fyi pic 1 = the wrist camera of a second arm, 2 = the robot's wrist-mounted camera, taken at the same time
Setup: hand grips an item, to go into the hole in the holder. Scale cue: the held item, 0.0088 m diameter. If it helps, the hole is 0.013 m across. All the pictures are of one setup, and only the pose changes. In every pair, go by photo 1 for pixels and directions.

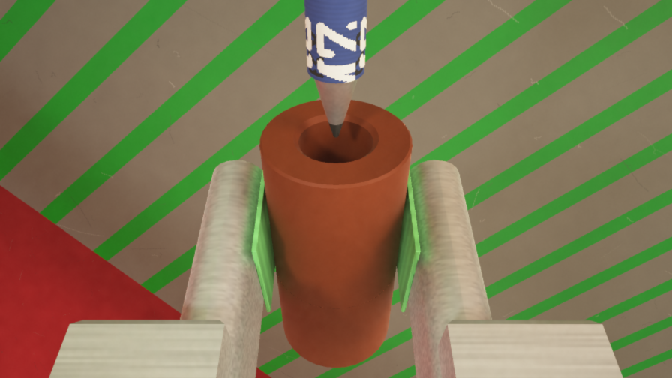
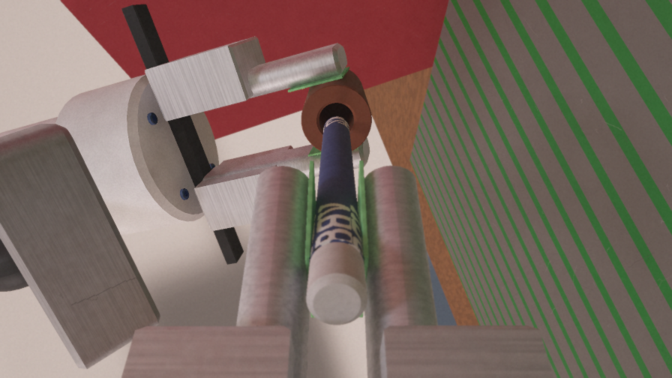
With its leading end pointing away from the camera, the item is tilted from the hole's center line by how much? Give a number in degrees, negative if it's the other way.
0

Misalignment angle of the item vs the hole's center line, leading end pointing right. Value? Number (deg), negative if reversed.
0
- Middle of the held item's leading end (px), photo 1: (335, 136)

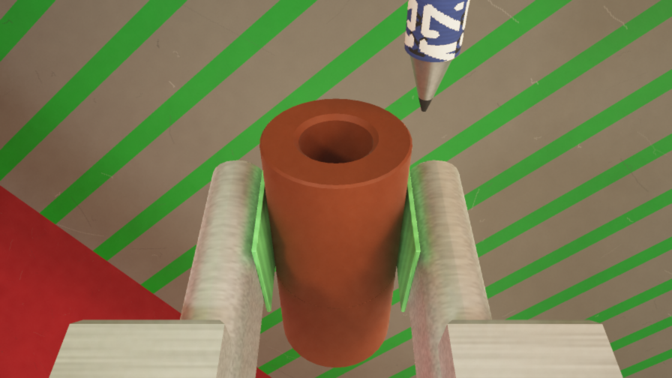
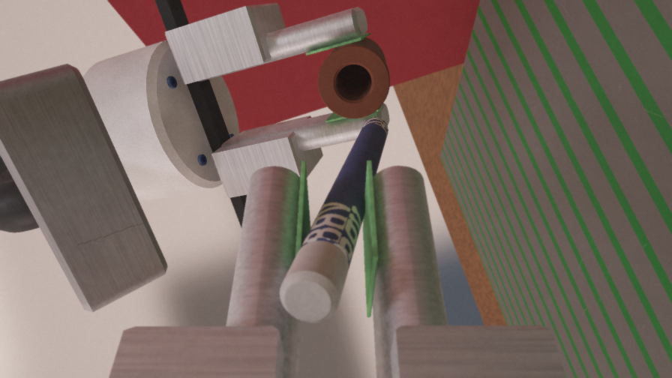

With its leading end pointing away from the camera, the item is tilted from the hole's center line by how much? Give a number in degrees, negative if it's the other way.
+6

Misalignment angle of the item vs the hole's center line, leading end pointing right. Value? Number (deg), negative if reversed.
+1
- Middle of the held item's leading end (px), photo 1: (423, 110)

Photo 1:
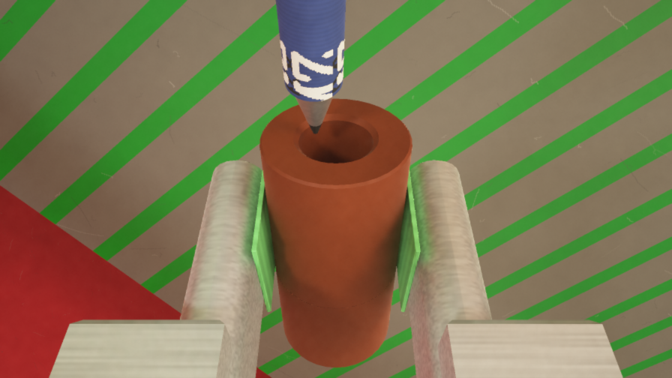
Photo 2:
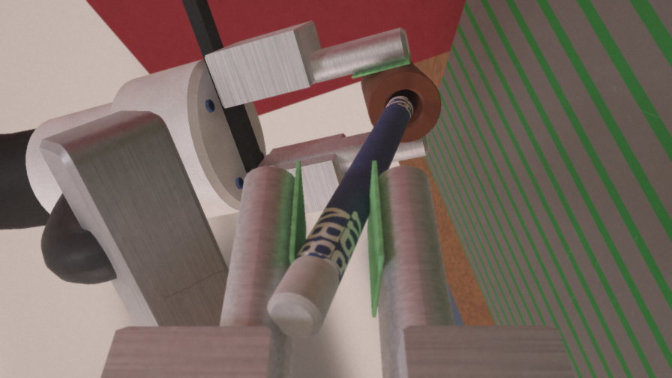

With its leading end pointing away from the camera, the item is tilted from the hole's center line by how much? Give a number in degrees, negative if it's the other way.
+17

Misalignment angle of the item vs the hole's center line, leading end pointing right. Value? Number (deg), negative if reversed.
0
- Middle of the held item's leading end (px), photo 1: (315, 132)

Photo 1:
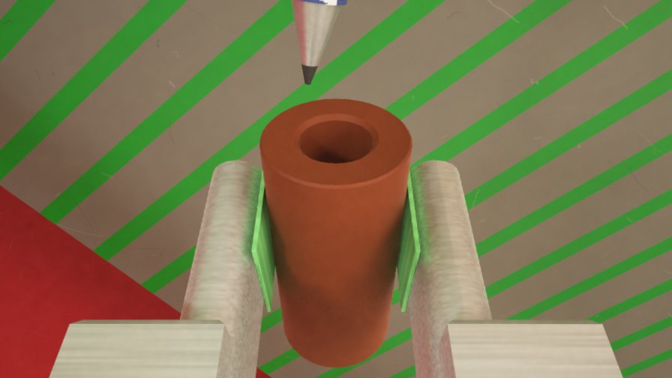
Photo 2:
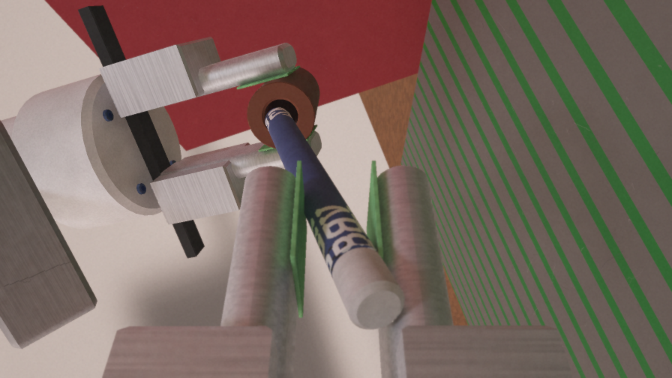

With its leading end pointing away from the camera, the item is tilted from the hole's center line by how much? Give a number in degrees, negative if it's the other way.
-13

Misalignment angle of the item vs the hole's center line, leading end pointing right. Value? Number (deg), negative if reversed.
-8
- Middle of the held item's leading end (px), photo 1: (307, 83)

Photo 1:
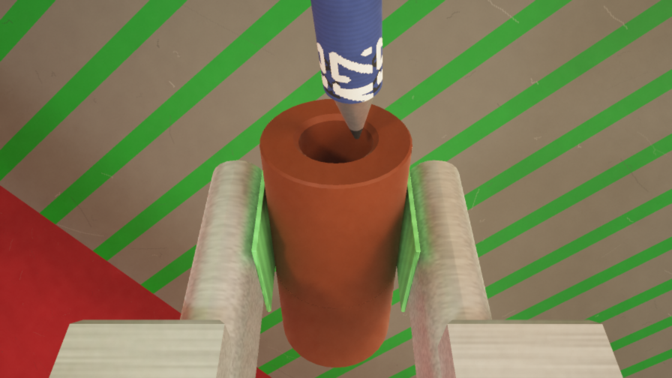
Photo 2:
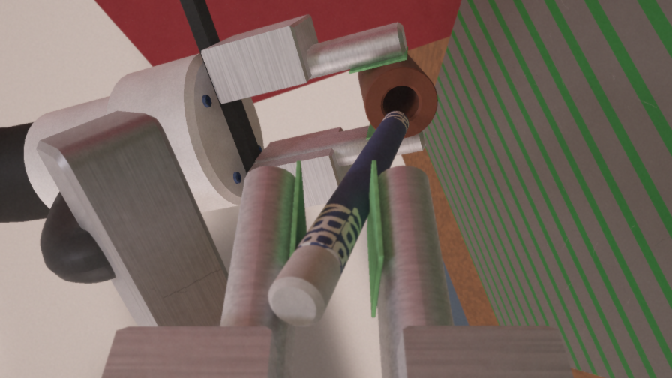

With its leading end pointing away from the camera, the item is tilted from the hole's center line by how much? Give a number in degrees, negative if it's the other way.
+14

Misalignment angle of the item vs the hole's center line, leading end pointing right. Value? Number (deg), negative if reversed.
+5
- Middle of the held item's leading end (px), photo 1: (356, 137)

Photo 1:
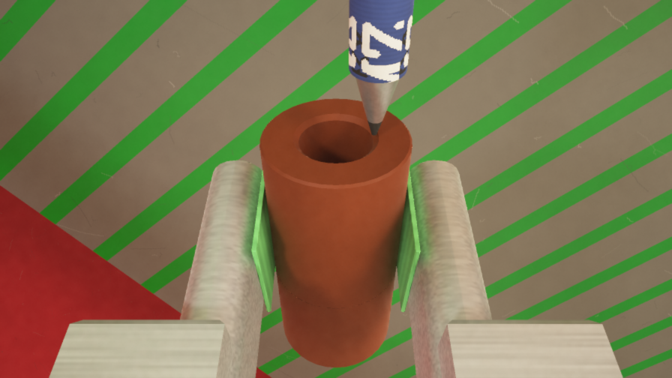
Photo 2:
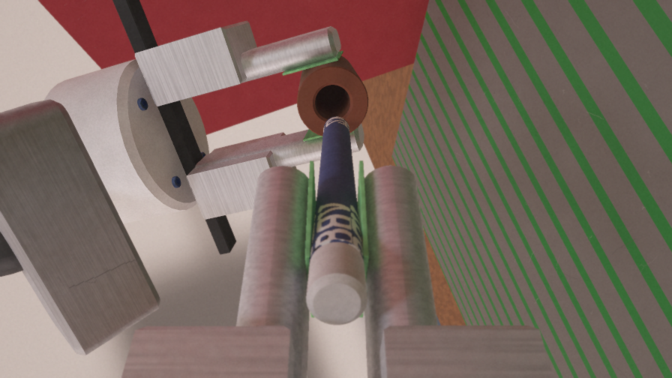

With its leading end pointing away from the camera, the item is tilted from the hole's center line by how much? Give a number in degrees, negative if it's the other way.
+3

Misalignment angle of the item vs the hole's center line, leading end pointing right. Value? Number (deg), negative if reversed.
+1
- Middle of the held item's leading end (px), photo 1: (374, 133)
